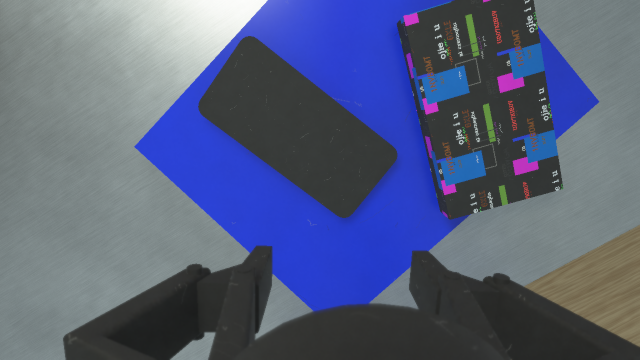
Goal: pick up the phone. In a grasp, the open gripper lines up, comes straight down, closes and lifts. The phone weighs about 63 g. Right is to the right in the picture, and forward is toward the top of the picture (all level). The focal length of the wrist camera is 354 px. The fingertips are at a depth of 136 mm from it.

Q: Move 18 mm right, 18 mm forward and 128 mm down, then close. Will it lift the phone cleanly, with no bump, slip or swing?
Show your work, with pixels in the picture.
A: Open fingertips: [319, 165] and [392, 167]
Their height above the table: 14 mm
Way in: clear.
Between the pads: nothing. They close 6 mm short of it.
Answer: No.

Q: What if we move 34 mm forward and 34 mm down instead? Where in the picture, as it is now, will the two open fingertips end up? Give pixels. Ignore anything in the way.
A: [279, 163] and [395, 167]

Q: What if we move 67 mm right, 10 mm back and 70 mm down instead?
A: [403, 229] and [494, 232]

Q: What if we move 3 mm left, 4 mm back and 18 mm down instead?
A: [270, 256] and [392, 260]

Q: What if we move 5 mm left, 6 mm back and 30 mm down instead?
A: [269, 250] and [382, 254]
